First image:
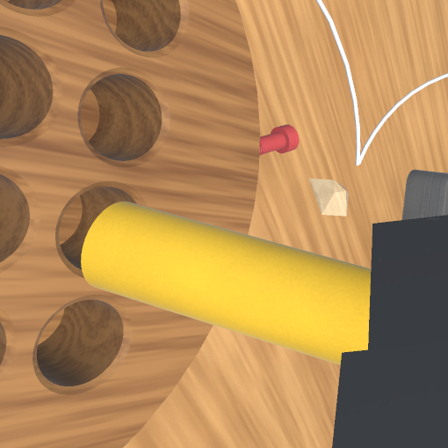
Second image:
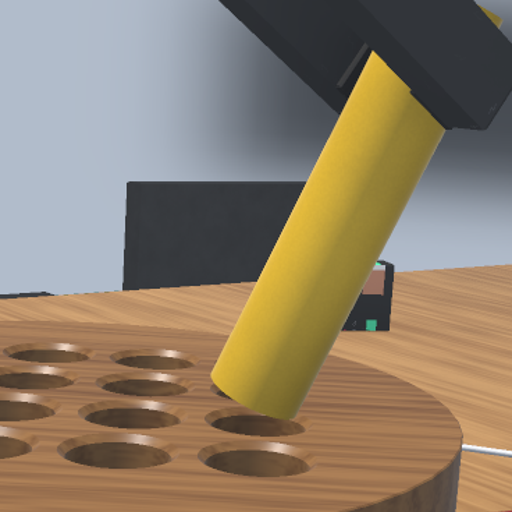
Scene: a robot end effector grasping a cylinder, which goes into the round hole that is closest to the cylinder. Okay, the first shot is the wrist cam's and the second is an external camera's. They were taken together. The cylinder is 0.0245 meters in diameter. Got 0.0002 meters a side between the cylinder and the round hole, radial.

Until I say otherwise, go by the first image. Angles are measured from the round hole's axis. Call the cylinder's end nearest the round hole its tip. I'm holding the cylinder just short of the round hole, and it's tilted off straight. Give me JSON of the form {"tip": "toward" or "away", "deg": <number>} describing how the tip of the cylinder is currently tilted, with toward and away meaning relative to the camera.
{"tip": "toward", "deg": 23}
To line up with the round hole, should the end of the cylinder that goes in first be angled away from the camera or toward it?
away
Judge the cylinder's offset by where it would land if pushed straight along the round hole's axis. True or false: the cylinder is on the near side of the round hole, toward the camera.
True
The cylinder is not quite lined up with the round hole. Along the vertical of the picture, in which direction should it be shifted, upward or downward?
Upward
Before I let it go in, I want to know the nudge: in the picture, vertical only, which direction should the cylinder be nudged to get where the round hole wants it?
Up
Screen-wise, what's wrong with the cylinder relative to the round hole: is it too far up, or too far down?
It's too far down on the screen.
